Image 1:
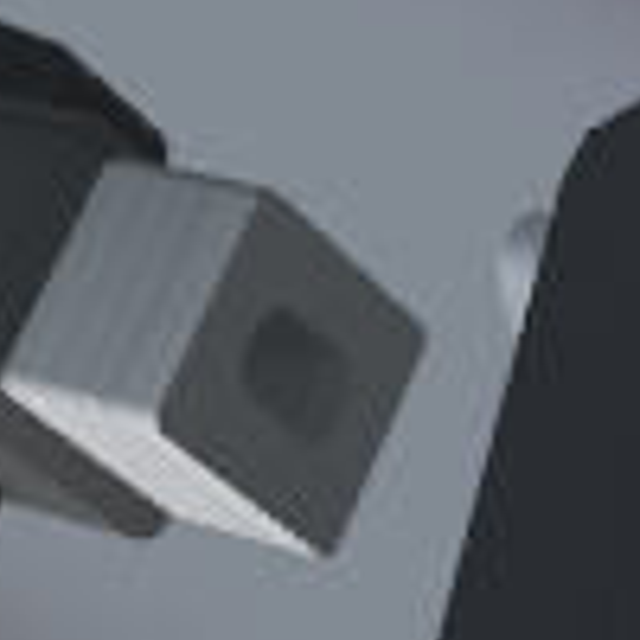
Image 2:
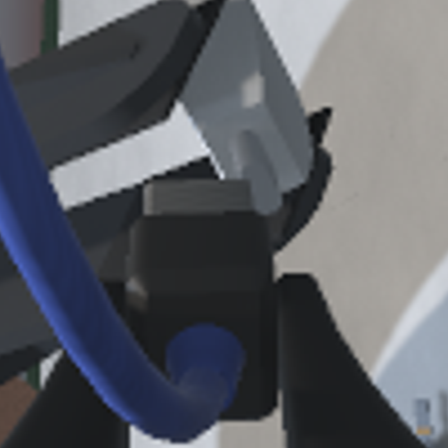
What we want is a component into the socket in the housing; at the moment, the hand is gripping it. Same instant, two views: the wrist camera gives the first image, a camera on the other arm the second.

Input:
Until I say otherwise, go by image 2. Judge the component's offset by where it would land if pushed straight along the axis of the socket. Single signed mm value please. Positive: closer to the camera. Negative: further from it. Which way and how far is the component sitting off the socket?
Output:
2.1

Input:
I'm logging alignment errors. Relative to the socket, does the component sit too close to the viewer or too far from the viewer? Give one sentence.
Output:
It sits too close to the viewer.

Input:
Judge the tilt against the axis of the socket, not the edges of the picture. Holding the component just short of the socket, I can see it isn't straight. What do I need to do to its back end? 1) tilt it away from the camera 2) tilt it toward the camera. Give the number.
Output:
1

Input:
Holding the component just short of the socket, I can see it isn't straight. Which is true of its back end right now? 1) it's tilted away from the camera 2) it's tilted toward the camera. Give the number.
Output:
2

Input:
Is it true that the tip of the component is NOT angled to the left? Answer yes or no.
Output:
yes

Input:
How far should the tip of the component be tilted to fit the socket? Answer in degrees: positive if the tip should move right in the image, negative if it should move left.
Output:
-4°

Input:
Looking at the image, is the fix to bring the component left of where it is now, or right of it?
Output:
The fix is to bring it left.

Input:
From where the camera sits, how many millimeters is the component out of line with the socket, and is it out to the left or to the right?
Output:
7.4 mm, to the right

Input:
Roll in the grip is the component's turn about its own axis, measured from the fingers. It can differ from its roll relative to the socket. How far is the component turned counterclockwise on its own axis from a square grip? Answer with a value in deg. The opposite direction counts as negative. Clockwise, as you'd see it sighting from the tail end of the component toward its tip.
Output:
15

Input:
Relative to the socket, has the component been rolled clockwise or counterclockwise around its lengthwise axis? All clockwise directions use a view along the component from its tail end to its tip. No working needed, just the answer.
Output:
Clockwise
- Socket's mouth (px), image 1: (299, 376)
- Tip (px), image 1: (528, 284)
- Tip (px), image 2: (260, 189)
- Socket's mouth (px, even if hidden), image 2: (200, 241)
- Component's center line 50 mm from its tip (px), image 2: (218, 20)
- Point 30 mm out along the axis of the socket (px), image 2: (197, 132)
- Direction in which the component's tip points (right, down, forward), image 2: [0.07, 0.34, -0.94]
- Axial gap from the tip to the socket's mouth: 7.9 mm
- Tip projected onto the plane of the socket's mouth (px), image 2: (264, 220)
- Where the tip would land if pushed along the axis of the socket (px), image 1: (390, 254)

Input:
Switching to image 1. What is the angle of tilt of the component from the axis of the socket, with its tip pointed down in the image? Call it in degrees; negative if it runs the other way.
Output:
-5

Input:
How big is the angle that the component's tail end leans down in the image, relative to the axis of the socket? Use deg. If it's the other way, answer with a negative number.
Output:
5

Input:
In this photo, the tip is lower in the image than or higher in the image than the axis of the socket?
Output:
Higher

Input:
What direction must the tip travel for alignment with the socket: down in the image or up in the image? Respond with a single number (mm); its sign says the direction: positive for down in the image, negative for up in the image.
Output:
6.2
